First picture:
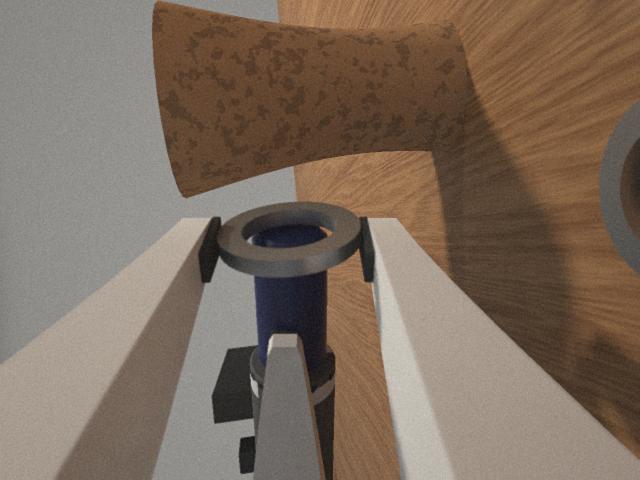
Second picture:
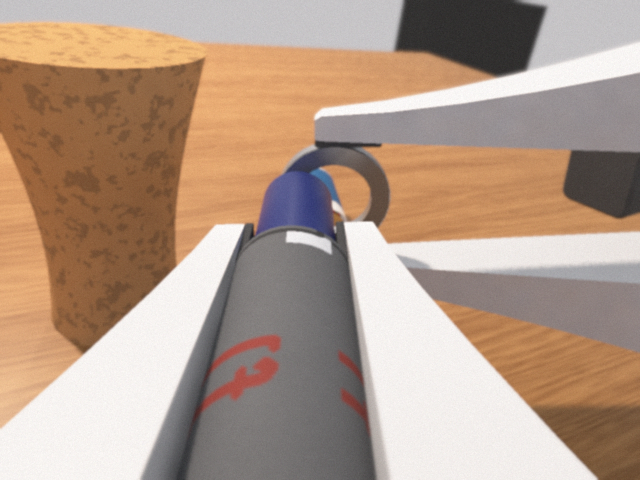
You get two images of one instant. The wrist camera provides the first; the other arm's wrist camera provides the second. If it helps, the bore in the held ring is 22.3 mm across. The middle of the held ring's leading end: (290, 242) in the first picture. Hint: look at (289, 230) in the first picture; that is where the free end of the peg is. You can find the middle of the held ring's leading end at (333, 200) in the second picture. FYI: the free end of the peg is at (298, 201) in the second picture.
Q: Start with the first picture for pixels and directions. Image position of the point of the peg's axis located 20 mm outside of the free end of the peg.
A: (288, 154)
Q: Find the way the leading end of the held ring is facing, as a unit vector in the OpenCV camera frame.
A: [0.06, 0.90, 0.43]
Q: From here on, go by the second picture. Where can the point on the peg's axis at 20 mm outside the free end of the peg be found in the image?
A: (299, 177)
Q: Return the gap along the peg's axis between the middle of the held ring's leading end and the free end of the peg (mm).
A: 1.3
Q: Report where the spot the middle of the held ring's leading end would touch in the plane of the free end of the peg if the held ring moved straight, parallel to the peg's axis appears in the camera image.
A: (333, 202)
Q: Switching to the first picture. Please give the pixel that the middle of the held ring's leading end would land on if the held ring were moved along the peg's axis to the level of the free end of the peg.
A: (290, 247)
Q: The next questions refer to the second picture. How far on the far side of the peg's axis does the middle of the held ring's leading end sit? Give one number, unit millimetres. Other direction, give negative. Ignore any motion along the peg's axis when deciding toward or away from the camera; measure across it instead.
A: +0.5
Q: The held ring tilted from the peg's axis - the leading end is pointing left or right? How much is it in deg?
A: 0°
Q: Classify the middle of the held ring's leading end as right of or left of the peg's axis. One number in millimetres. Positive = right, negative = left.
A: +10.3
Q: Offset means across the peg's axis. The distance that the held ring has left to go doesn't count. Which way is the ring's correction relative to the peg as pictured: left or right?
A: Left
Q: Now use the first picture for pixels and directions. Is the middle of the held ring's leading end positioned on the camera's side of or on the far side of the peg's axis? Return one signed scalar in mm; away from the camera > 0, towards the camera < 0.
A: -10.3
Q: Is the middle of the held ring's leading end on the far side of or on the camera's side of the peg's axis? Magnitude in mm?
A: 10.3 mm to the camera's side
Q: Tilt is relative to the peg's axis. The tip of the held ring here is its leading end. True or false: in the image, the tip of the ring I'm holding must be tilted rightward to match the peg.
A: False
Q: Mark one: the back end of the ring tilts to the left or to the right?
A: left
